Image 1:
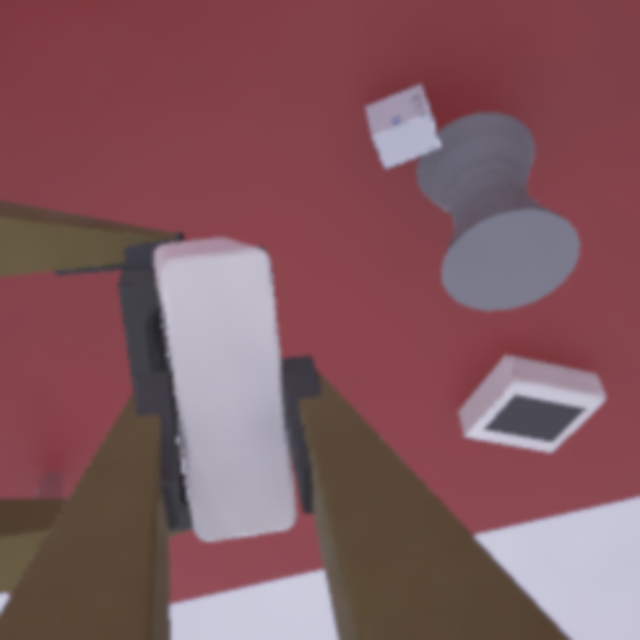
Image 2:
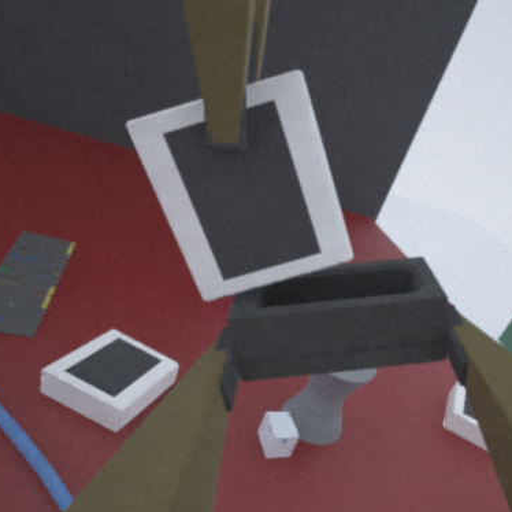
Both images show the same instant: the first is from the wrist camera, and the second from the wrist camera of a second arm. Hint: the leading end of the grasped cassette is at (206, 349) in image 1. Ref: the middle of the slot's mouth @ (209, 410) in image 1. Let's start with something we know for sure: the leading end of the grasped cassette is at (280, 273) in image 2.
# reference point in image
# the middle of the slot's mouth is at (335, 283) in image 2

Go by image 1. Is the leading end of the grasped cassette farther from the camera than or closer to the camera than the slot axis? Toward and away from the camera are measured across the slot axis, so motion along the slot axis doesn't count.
closer
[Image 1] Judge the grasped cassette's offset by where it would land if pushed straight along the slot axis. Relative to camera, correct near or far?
Far
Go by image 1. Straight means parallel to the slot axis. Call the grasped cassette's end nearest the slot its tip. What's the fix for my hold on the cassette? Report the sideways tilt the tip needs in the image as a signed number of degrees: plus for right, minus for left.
4°
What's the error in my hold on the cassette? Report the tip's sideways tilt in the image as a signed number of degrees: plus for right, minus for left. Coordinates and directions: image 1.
-4°
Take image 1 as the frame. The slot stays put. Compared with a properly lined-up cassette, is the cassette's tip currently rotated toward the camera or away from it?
The tip is rotated 11° away from the camera.
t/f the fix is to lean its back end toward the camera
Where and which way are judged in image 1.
false
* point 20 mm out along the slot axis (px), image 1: (211, 448)
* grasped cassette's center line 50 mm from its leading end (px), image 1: (230, 397)
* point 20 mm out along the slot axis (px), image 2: (329, 223)
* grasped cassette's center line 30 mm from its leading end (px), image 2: (246, 179)
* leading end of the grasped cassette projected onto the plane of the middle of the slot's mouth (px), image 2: (282, 287)
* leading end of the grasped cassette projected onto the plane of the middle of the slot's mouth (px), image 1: (205, 341)
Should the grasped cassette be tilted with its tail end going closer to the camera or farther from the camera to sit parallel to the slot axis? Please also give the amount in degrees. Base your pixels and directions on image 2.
closer, 5°
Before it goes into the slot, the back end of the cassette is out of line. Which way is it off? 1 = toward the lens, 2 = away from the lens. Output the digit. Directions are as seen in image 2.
2
